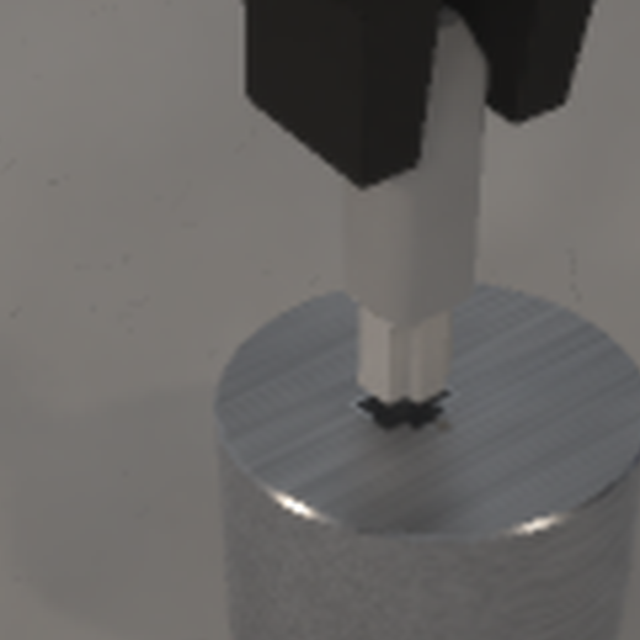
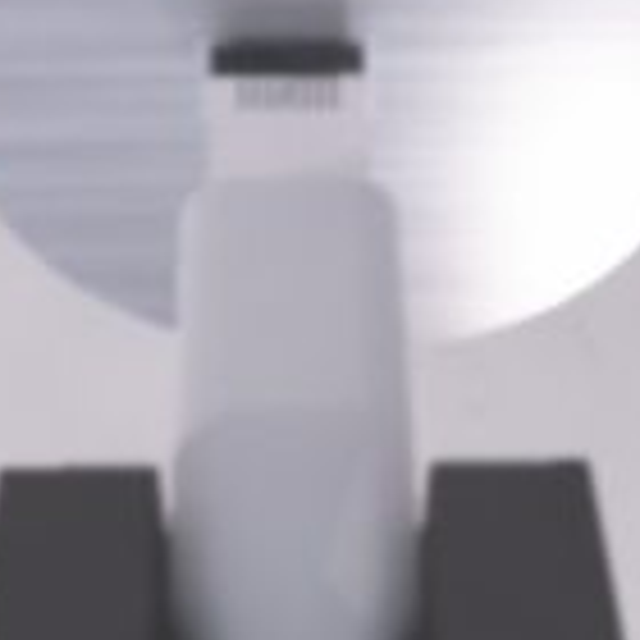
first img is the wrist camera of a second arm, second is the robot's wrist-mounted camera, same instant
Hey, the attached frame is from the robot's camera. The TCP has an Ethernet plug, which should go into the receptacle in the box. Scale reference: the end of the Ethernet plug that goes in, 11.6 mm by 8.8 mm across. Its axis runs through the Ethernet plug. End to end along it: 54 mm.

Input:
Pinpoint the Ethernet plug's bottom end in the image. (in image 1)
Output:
(404, 380)

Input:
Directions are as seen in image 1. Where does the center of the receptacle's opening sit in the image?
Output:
(404, 399)

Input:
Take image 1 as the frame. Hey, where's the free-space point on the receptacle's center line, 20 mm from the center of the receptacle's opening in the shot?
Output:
(408, 281)

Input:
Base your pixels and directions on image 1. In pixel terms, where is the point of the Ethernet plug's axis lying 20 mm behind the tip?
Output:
(408, 260)

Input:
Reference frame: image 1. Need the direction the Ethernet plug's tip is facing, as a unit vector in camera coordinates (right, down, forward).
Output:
[0.03, 0.74, 0.68]

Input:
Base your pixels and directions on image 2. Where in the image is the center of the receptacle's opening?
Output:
(287, 79)

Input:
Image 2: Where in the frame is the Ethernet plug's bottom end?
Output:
(288, 107)

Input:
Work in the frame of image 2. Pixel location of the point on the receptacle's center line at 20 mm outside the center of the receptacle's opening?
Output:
(290, 264)

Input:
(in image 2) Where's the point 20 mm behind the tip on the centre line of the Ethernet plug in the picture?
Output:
(291, 298)

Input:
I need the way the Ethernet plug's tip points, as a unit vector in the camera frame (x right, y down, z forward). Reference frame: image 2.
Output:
[0.01, -0.75, 0.66]

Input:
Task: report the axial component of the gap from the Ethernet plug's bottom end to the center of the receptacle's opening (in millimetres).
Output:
3

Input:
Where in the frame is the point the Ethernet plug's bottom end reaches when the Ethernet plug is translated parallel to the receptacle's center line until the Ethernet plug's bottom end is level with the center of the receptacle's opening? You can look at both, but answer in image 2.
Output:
(287, 79)

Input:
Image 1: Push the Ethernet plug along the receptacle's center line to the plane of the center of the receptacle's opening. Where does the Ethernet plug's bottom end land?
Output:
(404, 399)
